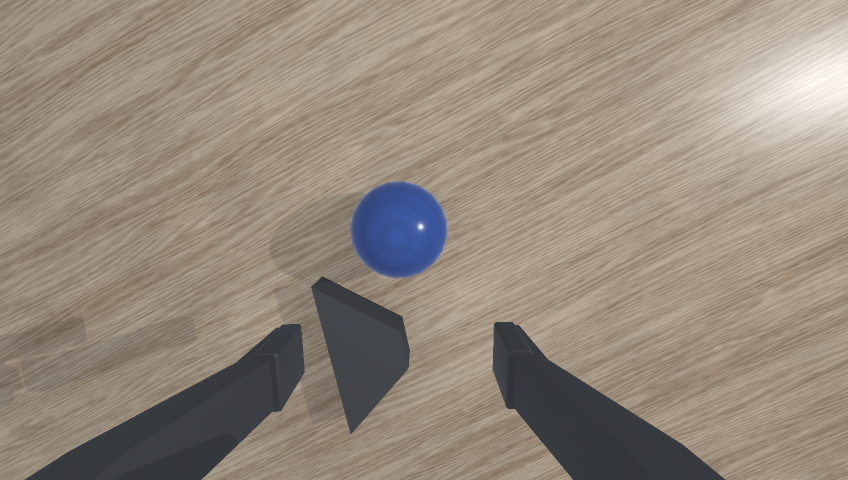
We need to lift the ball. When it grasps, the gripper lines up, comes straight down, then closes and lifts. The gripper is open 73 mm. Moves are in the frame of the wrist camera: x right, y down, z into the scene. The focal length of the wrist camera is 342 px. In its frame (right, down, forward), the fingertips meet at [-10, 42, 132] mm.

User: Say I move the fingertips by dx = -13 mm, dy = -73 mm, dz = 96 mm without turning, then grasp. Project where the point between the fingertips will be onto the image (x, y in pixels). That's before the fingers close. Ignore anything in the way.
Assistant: [389, 192]

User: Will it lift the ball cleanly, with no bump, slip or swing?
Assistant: No

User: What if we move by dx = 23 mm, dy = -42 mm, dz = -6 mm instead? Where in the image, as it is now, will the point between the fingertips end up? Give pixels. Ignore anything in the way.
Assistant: [459, 239]

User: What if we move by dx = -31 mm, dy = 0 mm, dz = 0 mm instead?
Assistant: [318, 347]

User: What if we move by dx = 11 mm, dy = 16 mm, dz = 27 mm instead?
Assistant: [426, 363]

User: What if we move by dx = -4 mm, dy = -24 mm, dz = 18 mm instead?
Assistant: [392, 279]

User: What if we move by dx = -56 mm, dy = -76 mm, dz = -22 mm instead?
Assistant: [219, 133]

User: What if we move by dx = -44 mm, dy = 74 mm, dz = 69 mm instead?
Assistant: [332, 436]

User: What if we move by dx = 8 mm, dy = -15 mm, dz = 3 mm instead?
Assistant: [418, 308]

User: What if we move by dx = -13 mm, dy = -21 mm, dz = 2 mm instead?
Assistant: [364, 292]
